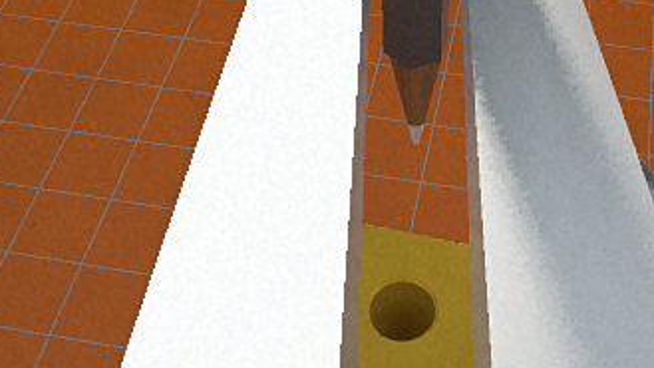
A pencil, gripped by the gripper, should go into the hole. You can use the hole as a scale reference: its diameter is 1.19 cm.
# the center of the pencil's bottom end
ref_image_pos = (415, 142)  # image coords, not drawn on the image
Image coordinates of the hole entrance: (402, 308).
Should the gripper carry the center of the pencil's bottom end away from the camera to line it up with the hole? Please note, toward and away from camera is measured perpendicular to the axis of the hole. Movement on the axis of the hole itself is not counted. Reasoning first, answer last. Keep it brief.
Lower end at (415, 142), hole at (402, 308)
Gap along the axis ≈ 42.6 mm
Pushed straight in, it lands at (415, 298)
Its miss has a component of 10.4 px away from the camera
Scale that way ≈ 4.96 px/mm
Offset = 10.4 / 4.96 = 2.1 mm
Final answer: No
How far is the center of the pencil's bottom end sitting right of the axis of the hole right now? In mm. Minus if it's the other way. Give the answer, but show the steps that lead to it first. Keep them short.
Lower end at (415, 142), hole at (402, 308)
Gap along the axis ≈ 42.6 mm
Pushed straight in, it lands at (415, 298)
Its miss has a component of 13.7 px right
Scale that way ≈ 5.56 px/mm
Offset = 13.7 / 5.56 = 2.5 mm
Final answer: 2.5
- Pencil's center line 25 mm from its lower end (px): (415, 31)
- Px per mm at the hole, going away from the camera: 5.0
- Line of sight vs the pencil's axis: 40°
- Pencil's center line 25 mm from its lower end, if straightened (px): (416, 30)
